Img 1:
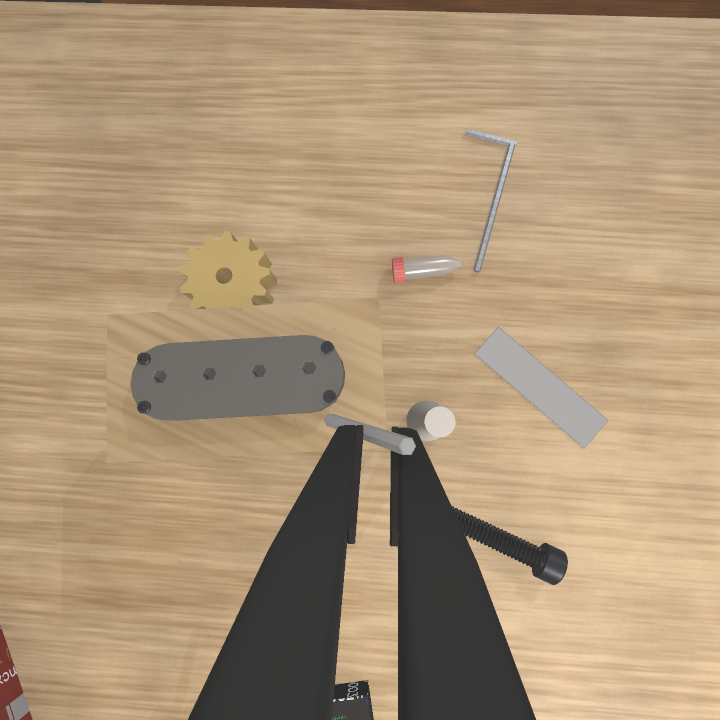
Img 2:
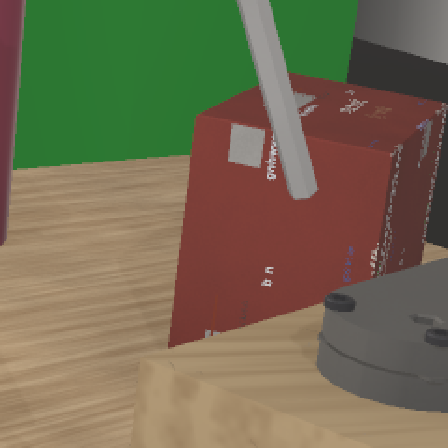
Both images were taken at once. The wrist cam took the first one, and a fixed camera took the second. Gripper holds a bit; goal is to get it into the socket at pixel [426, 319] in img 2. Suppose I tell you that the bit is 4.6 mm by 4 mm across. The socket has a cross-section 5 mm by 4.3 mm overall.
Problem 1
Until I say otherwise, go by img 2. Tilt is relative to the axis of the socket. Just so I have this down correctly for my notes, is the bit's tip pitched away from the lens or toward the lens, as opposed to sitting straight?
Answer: Away

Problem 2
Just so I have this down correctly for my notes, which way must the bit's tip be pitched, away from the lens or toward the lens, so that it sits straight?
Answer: Toward

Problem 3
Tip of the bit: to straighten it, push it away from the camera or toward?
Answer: Toward

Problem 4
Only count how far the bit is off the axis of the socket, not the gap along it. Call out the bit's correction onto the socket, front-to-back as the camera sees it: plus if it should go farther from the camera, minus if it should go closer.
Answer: -2.8 mm

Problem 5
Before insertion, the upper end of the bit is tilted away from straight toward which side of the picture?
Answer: Left

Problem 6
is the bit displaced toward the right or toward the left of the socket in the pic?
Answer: toward the left

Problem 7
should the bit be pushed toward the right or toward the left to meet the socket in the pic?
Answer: toward the right
